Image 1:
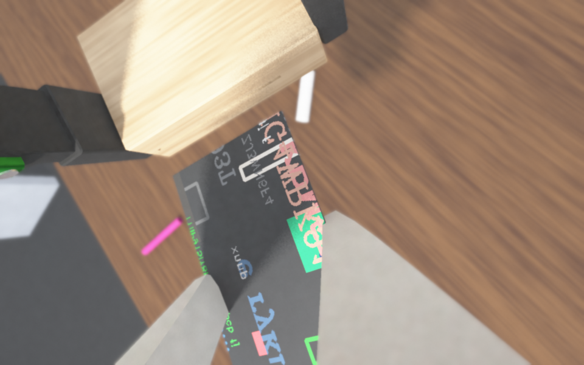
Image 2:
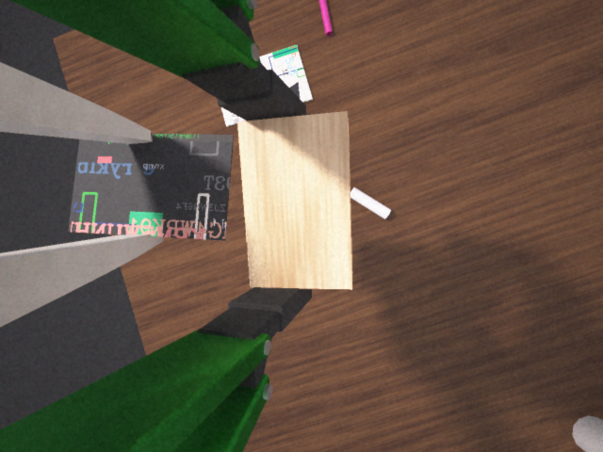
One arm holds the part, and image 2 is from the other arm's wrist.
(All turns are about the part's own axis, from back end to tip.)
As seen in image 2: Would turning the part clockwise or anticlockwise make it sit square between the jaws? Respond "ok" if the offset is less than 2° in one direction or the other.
anticlockwise
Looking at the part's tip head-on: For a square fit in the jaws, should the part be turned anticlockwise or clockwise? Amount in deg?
anticlockwise, 12.8°
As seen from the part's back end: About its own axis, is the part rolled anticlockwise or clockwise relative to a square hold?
anticlockwise
